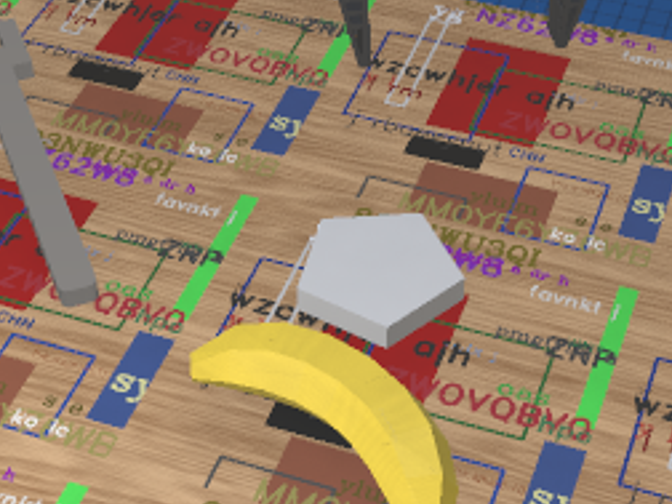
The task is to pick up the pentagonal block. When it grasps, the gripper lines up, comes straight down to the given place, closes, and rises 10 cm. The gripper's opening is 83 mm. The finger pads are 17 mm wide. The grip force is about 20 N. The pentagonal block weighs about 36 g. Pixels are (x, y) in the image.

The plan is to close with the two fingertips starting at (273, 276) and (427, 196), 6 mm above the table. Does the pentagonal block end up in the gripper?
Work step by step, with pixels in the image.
Way in: clear.
The fingers overlap it by 7 mm from their tips.
They meet a corner or a slope.
That's too steep for friction to hold.
Answer: No
